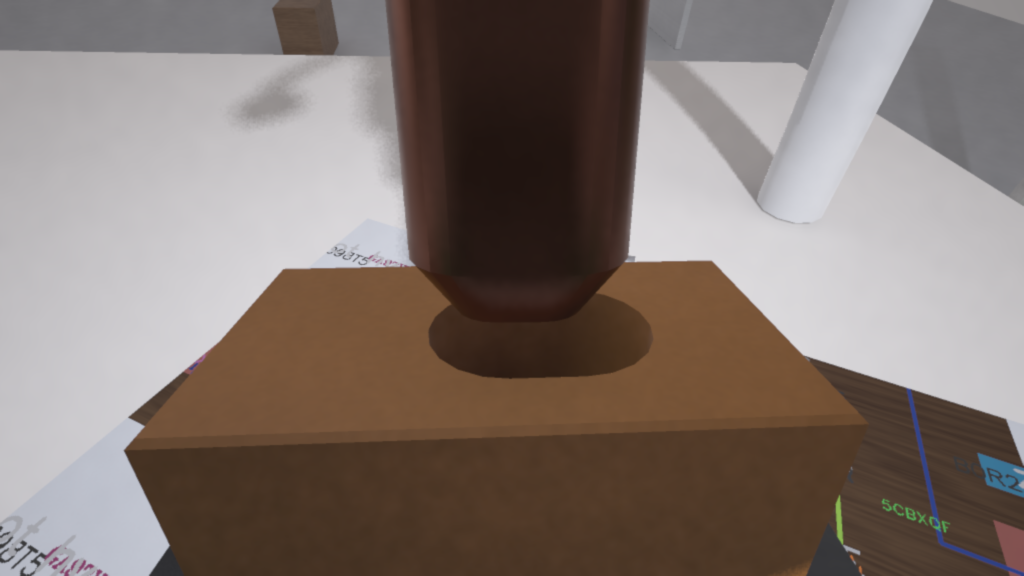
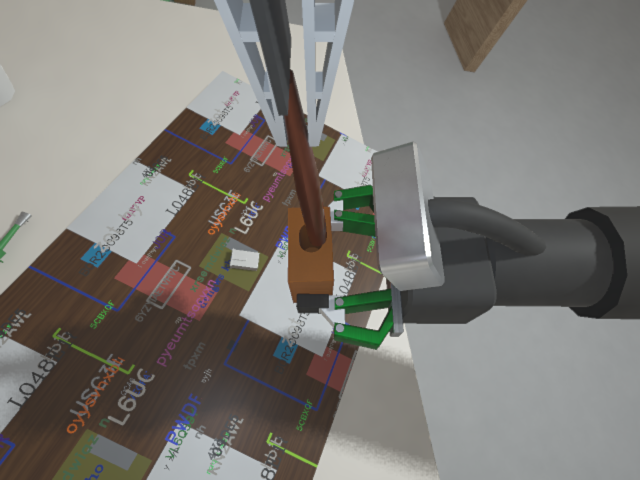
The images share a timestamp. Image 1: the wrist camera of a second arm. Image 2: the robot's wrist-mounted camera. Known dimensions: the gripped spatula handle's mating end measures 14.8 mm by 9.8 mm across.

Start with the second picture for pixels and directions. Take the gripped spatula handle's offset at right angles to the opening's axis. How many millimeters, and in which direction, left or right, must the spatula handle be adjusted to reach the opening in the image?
4.2 mm, left
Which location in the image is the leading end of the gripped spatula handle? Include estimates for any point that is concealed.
(318, 236)
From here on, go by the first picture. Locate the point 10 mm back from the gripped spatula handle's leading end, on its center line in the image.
(518, 161)
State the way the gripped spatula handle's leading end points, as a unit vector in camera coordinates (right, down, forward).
[0.00, 0.93, 0.38]
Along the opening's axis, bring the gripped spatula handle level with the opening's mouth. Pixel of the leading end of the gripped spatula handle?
(518, 357)
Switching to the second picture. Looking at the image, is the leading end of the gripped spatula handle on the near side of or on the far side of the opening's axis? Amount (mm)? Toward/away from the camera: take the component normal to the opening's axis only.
near side, 2.0 mm
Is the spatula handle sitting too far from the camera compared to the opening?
No
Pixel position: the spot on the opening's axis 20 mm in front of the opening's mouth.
(310, 221)
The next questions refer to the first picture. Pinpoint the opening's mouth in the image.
(540, 327)
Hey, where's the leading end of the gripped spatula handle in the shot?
(518, 303)
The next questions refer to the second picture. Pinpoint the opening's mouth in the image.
(311, 237)
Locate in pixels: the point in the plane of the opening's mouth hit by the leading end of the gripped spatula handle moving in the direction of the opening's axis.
(318, 240)
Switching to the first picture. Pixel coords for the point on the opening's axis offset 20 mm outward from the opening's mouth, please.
(546, 65)
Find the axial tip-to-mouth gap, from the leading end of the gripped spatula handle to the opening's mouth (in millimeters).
4.6 mm
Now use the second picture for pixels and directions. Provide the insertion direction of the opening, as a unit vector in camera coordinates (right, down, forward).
[0.00, 0.42, 0.91]
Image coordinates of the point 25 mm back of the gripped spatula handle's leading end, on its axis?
(314, 215)
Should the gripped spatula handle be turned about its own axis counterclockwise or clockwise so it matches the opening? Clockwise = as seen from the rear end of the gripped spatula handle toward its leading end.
counterclockwise
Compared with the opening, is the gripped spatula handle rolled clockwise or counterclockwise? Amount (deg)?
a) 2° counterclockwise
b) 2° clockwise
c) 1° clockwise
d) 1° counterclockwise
b
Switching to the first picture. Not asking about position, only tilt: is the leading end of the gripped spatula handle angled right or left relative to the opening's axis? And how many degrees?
0°
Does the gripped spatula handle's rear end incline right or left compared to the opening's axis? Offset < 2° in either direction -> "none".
none
